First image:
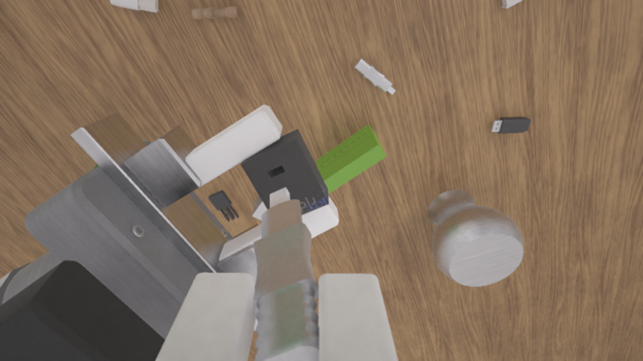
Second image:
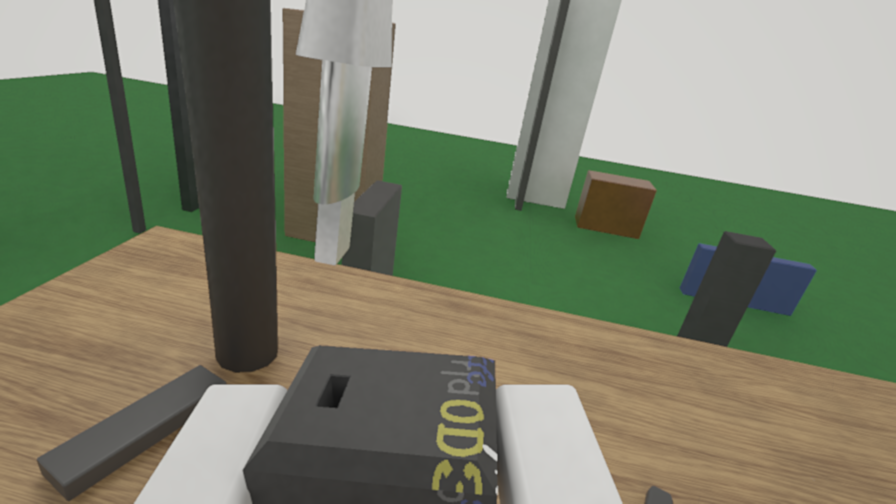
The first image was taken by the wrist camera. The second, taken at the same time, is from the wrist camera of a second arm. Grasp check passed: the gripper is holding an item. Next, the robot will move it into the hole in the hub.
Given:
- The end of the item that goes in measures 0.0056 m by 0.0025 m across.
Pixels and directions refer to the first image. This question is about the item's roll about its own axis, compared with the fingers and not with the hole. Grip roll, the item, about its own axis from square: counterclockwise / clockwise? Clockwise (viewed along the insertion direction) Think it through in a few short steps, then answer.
Across its tip, its midline runs from [271, 197] to [287, 189]
Square in the fingers, that would run from [270, 194] to [288, 192]
So it's rolled about 24° counterclockwise
=> Counterclockwise

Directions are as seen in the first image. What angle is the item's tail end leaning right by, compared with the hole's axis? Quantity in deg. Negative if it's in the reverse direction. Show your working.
Tip at [279, 193]
50 mm back along its center line: [288, 341]
If it were straight, that would be at [252, 322]
The difference has a component of 40.9 px right
At about 5.51 px/mm, that's 40.9 / 5.51 = 7.4 mm
Its tail end leans asin(7.4 / 50) = 9° that way, so its tip points left
=> 9

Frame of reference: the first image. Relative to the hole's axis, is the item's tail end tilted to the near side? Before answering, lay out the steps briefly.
If it were straight, the item would be seen about 28° from end-on
It's seen about 33° from end-on
Its tail end leans 33 - 28 = 5° to the far side, so its tip points to the near side
=> No

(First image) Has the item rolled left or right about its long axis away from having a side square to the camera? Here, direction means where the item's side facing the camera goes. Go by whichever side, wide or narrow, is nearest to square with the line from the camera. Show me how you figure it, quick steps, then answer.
Across its tip, its midline runs from [271, 197] to [287, 189]
Square to the camera, that would run from [270, 194] to [288, 192]
So it's rolled about 24° left
=> Left

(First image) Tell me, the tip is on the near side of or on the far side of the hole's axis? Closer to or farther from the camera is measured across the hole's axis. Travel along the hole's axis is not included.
Near side

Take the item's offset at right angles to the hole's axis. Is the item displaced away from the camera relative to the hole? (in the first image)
No

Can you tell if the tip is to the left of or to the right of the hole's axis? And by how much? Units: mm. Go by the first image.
Right, 2.8 mm
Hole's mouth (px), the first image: [276, 172]
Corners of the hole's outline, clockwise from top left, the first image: [267, 171], [281, 165], [285, 172], [271, 178]
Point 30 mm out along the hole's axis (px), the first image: [265, 214]
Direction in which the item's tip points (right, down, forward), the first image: [-0.11, -0.51, 0.85]
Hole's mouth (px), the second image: [333, 390]
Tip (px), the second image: [332, 254]
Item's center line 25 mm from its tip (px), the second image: [351, 30]
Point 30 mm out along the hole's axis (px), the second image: [307, 169]
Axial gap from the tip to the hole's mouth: 18.5 mm
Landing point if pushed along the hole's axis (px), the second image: [345, 375]
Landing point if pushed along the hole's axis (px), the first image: [284, 170]

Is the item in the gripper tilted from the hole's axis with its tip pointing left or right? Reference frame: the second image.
Left

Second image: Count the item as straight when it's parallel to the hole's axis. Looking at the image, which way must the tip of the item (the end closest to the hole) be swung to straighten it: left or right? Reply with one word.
right

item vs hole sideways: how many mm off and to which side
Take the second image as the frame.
1.7 mm, right

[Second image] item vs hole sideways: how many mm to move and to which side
1.7 mm, left

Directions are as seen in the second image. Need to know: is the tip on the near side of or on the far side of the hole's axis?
Far side

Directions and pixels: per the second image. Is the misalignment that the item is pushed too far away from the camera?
Yes
